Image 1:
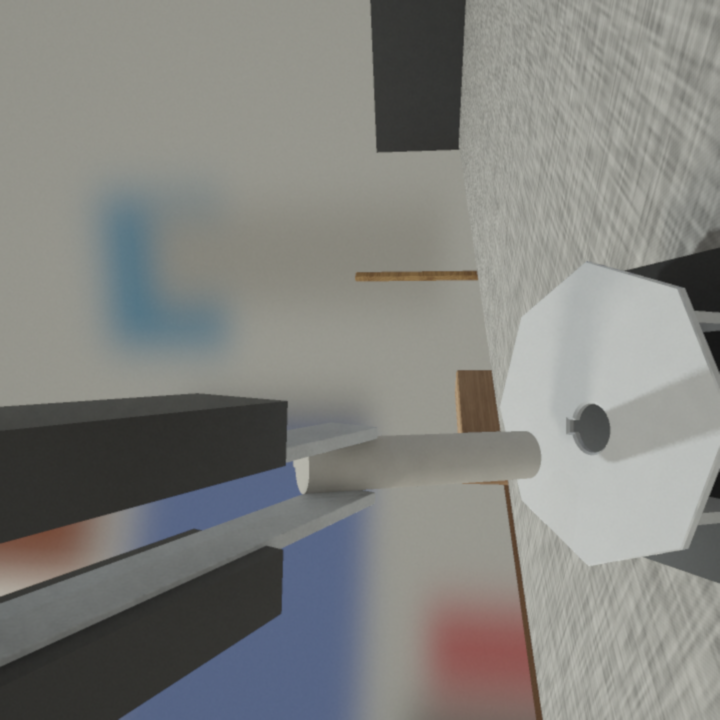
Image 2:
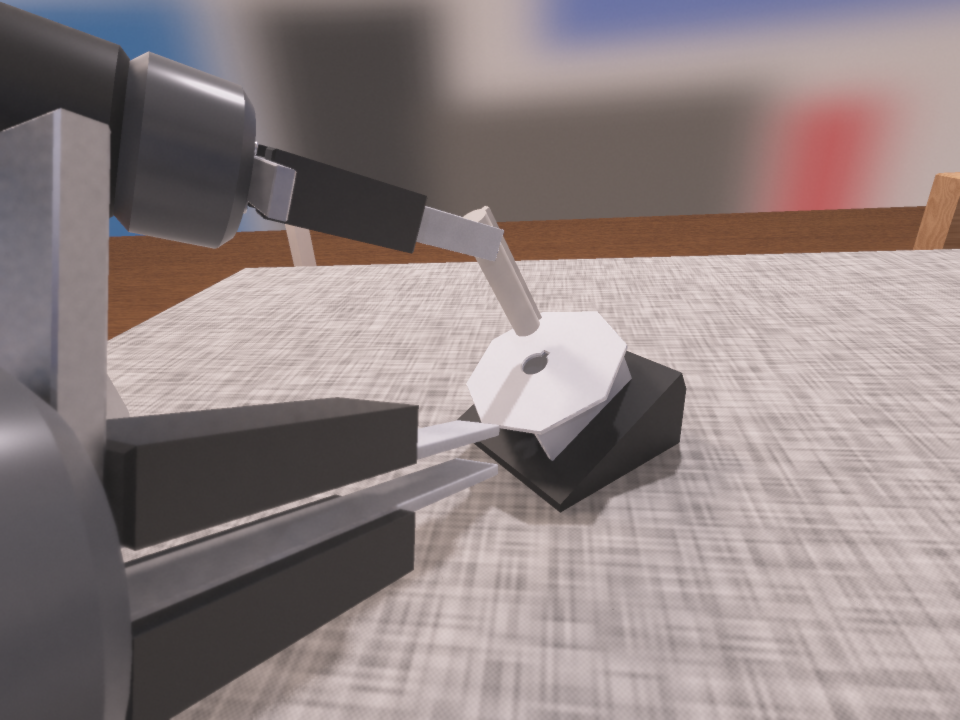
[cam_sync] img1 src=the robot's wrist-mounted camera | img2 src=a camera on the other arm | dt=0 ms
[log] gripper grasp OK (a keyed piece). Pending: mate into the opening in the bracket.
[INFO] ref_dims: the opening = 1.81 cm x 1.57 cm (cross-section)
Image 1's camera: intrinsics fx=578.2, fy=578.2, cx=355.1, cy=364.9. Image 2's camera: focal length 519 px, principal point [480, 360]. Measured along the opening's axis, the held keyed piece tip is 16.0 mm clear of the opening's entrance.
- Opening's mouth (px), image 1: [590, 427]
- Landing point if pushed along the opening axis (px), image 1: [566, 453]
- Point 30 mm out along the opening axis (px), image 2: [515, 326]
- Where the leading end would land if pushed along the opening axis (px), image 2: [537, 346]
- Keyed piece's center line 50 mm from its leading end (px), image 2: [492, 258]
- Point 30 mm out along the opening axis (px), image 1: [509, 429]
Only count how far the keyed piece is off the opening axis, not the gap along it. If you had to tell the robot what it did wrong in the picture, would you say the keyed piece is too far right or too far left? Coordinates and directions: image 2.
I'd say it's too far right.
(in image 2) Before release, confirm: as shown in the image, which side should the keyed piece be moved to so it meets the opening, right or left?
Left
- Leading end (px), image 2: [527, 327]
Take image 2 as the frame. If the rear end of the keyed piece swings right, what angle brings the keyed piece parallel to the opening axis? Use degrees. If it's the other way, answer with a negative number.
0
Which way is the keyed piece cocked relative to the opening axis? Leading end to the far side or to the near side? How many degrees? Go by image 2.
Near side, 1°
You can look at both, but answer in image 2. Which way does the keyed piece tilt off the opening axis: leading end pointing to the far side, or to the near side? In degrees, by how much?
Near side, 1°
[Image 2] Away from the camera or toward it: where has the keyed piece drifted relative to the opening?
Away from it
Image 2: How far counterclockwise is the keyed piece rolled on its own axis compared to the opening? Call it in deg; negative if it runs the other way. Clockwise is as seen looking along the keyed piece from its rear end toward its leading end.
-4
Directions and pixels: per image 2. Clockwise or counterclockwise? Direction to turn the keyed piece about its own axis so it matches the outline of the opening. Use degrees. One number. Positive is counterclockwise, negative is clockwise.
4
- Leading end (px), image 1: [526, 454]
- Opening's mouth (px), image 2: [534, 363]
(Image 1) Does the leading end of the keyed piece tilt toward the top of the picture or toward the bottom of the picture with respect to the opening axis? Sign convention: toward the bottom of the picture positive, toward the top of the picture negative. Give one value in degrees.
-1
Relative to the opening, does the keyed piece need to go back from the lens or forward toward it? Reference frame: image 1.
Forward toward the lens, 12.0 mm.
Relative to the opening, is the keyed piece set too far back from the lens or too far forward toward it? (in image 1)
Too far back from the lens, 12.0 mm.
